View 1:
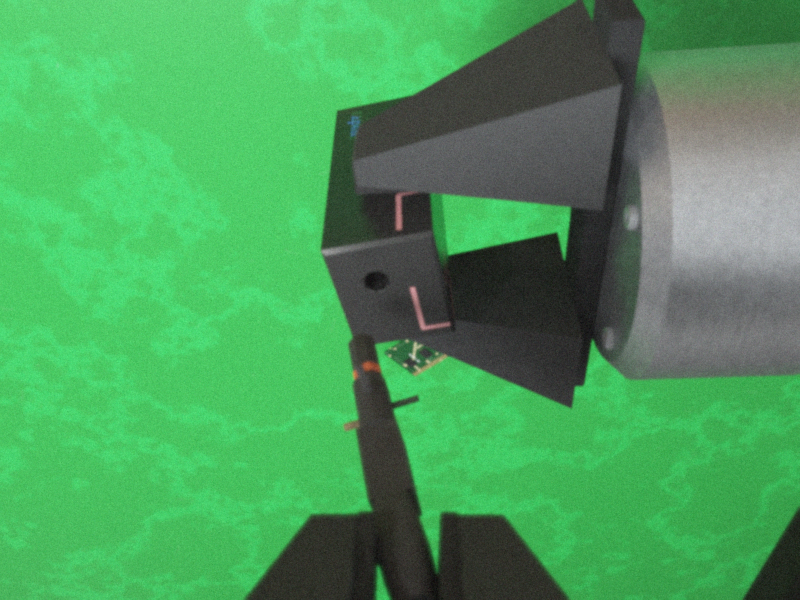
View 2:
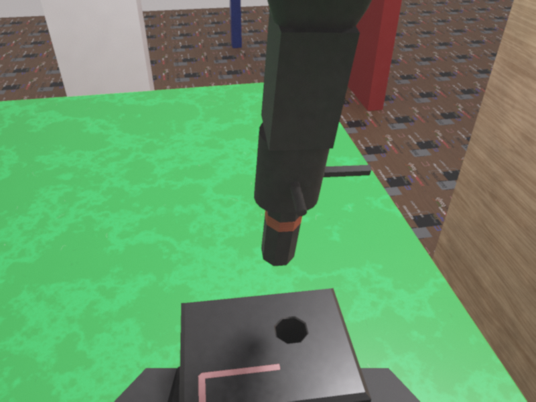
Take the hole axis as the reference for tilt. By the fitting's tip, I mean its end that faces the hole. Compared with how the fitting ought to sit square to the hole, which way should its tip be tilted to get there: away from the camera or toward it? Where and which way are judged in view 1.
Toward it

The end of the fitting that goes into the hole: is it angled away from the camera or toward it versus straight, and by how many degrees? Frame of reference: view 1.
Away from the camera, 5°

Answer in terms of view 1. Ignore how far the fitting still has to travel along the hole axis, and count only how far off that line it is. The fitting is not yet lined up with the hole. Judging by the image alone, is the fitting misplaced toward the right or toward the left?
Toward the left

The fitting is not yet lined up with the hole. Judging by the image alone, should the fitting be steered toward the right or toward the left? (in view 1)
Toward the right

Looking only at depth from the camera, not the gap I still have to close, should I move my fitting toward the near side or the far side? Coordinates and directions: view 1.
Toward the near side.

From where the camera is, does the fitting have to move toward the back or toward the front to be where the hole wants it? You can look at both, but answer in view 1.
front

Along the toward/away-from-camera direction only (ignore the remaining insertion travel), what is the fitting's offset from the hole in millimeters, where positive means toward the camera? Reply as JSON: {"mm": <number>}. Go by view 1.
{"mm": -3.0}

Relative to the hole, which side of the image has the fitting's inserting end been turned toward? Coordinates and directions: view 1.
Left

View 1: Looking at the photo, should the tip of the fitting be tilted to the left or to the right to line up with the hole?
To the right.
